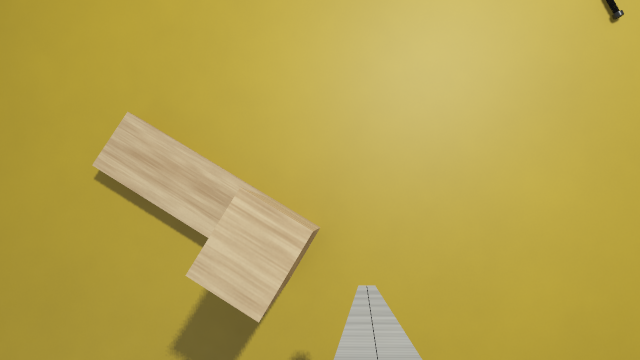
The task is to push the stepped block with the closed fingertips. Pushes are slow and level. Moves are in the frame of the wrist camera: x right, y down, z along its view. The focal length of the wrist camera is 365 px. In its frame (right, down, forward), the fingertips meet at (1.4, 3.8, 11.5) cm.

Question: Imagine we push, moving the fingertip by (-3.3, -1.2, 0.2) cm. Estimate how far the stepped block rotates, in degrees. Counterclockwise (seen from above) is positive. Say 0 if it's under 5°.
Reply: 0
